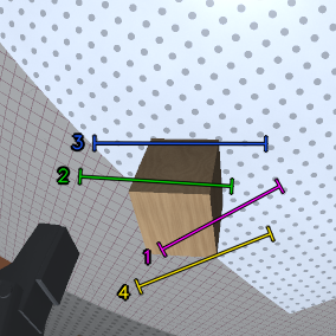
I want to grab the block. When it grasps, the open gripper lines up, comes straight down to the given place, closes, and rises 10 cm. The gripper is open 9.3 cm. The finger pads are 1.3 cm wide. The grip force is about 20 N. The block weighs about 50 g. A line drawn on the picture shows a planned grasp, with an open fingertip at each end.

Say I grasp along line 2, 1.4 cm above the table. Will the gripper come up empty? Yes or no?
No
